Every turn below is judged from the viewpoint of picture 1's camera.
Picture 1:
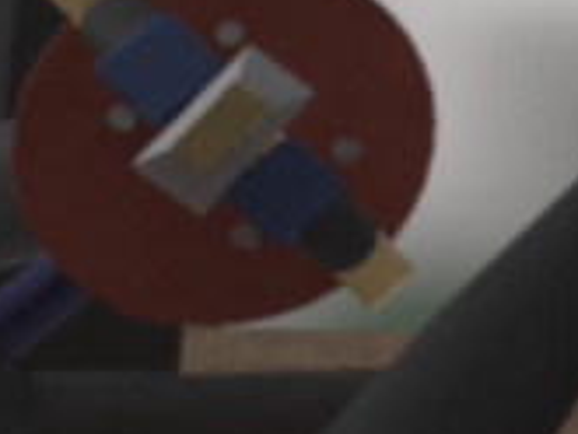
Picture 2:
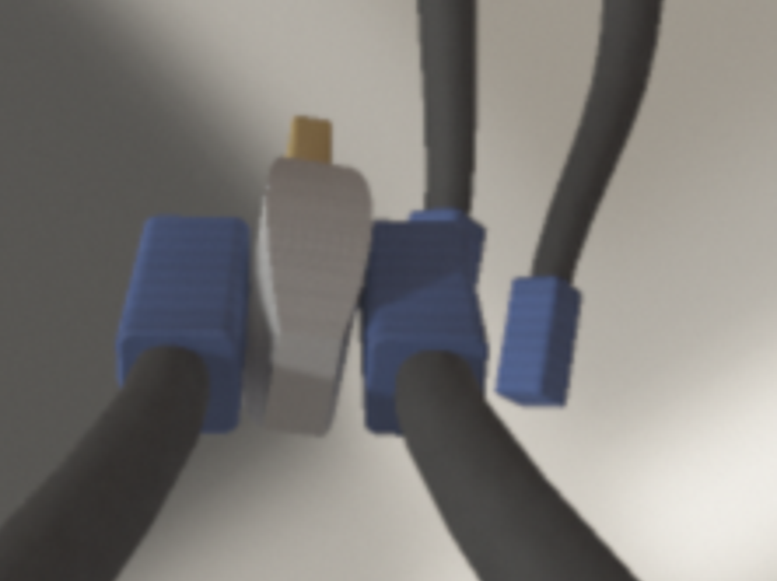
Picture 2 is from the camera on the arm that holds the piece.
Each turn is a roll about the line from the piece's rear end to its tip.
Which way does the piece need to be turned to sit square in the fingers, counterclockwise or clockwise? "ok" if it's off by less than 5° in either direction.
clockwise

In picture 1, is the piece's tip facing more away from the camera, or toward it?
toward
